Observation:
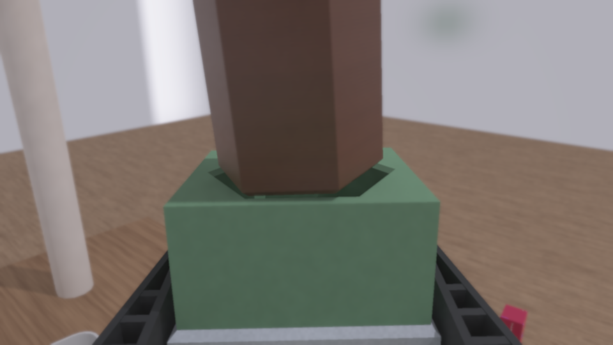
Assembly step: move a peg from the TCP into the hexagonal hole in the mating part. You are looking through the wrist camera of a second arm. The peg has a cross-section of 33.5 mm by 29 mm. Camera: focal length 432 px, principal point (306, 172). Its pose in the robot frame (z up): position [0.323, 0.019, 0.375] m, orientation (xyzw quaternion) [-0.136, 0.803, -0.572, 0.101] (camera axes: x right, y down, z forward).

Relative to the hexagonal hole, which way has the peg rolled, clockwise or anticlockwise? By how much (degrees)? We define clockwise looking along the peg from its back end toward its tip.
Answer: 6 deg clockwise
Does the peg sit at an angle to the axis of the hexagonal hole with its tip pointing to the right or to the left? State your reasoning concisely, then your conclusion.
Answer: Tip at (299, 167)
20 mm back along its center line: (290, 67)
If it were straight, that would be at (297, 66)
The difference has a component of 6.8 px to the left
At about 5.31 px/mm, that's 6.8 / 5.31 = 1.3 mm
Its back end leans asin(1.3 / 20) = 4° that way, so its tip points to the right
Final answer: right
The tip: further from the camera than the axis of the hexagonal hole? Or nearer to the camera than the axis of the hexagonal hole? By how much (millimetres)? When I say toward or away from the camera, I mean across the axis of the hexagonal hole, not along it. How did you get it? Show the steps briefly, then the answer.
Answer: Tip at (299, 167), hexagonal hole at (301, 170)
Gap along the axis ≈ 1.8 mm
Pushed straight in, it lands at (299, 176)
Its miss has a component of 5.4 px nearer to the camera
Scale that way ≈ 1.34 px/mm
Offset = 5.4 / 1.34 = 4.0 mm
Final answer: 4.0 mm nearer
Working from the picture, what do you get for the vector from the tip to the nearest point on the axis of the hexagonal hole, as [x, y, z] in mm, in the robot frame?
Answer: [1.0, -3.9, -0.2]
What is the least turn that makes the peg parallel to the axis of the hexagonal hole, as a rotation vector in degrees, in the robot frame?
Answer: [6, -2, 0]
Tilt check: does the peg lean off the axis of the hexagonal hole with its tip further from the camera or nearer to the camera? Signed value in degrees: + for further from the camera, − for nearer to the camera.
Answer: 5
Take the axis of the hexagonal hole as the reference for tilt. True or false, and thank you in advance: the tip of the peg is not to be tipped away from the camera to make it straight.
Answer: True
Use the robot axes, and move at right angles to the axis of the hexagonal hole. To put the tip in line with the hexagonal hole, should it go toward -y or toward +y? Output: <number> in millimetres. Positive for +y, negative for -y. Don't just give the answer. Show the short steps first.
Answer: Move to the right ≈ 0.4 mm, along [-0.94, -0.35, 0.01]
Move further from the camera ≈ 4.0 mm, along [0.35, -0.94, -0.05]
y: 0.4 × -0.35 + 4.0 × -0.94 = -3.9 mm
Final answer: -3.9
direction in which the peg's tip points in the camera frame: [0.08, 0.93, 0.36]
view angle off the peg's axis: 69 deg
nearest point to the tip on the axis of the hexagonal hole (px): (301, 162)
